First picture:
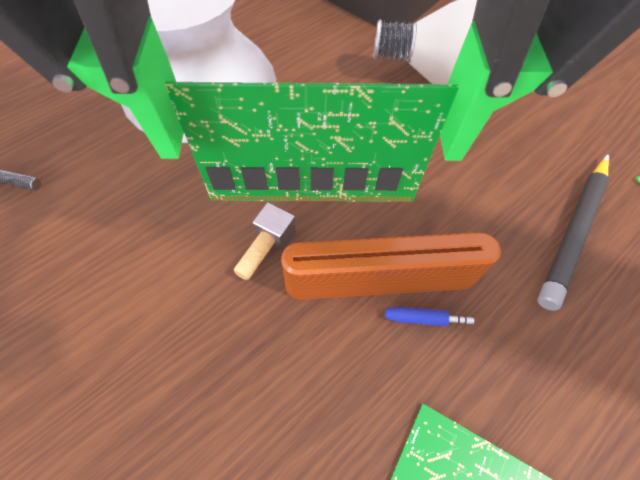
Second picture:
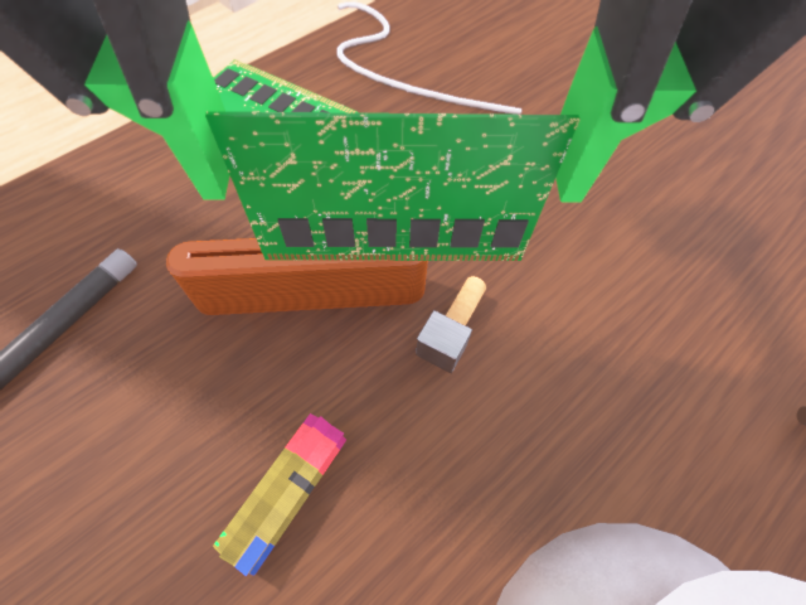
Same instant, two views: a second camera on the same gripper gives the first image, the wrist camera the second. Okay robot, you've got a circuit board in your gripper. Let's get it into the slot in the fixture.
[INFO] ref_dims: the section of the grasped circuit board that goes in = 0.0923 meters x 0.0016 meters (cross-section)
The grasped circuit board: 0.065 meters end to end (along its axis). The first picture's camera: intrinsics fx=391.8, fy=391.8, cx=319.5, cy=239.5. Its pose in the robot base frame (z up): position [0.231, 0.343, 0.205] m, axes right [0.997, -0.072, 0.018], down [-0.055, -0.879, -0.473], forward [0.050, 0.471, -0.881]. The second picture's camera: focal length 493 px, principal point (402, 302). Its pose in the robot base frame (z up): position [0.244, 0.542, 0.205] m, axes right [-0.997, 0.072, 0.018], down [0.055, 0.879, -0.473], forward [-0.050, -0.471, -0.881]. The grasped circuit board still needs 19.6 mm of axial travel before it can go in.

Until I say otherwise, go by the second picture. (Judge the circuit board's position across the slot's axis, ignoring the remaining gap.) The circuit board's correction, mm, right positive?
-33 mm
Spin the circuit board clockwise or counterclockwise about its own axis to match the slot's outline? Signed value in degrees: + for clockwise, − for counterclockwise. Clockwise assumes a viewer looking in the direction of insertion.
-3.7
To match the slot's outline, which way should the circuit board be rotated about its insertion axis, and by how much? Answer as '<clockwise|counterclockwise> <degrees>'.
counterclockwise 3.7
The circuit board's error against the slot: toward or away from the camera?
Toward
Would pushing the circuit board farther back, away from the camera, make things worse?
No
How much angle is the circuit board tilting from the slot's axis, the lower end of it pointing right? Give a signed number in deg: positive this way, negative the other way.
0.0
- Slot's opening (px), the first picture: (388, 253)
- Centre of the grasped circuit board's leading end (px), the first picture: (312, 199)
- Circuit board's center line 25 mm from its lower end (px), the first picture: (312, 164)
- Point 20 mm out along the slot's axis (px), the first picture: (396, 233)
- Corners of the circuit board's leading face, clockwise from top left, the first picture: (216, 198), (407, 198), (407, 201), (216, 200)
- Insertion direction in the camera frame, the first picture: [-0.02, 0.47, 0.88]
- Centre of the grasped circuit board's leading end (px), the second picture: (393, 259)
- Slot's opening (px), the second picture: (303, 249)
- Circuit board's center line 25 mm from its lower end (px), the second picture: (393, 215)
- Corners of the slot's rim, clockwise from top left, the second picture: (194, 252), (411, 241), (411, 245), (193, 256)
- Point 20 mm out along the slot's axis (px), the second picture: (295, 218)
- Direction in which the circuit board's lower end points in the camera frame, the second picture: [-0.02, 0.47, 0.88]
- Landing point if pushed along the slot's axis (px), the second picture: (393, 286)
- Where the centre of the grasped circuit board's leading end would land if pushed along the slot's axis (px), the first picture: (312, 221)
